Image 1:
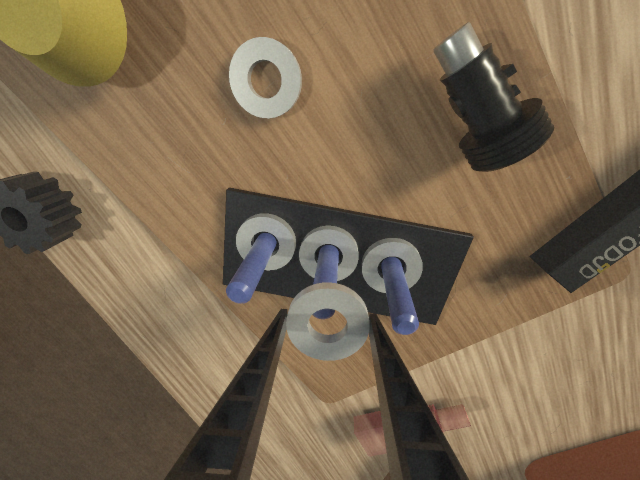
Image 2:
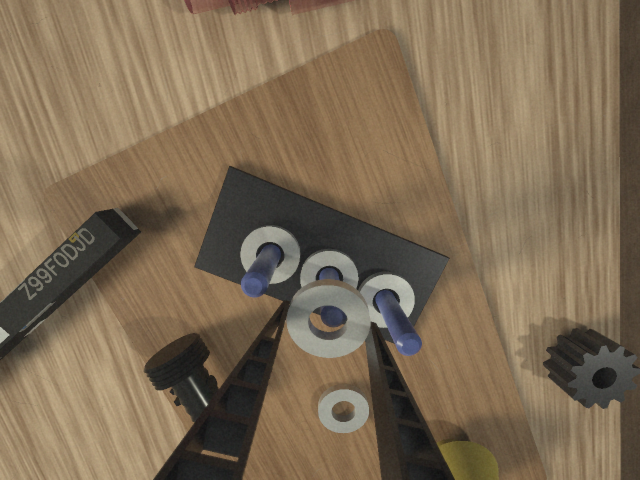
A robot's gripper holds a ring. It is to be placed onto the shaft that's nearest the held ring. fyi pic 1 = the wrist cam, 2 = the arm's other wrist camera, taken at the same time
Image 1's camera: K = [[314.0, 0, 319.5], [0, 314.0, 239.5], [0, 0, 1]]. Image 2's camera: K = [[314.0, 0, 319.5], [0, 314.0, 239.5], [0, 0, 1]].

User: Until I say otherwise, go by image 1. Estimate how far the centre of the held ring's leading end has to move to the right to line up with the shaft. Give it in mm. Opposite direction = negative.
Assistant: -3.0
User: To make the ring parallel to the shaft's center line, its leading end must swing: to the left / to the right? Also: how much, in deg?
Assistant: 1° right
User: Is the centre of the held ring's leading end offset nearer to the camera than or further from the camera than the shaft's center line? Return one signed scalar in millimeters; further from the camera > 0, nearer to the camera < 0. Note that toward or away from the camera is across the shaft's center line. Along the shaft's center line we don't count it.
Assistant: 1.3
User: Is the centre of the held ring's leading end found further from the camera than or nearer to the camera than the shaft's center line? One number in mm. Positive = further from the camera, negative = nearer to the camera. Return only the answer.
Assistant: 1.3
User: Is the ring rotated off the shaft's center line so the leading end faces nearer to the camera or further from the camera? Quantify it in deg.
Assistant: 7° further
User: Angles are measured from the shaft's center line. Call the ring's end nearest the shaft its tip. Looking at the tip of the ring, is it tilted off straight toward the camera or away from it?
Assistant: Away
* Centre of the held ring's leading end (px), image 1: (328, 318)
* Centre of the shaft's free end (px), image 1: (321, 311)
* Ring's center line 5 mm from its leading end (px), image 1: (327, 325)
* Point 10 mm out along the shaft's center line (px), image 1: (319, 327)
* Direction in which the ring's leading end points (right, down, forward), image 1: [0.05, -0.32, 0.95]
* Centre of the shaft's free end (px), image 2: (333, 317)
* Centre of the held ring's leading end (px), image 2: (328, 315)
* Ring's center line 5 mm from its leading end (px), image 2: (328, 321)
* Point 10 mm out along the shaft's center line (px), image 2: (335, 328)
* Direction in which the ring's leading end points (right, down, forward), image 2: [0.05, -0.32, 0.95]
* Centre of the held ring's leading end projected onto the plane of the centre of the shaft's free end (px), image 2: (328, 312)
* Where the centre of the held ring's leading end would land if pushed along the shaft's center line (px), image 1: (328, 314)
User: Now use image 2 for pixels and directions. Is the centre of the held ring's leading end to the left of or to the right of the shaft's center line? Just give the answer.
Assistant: Left
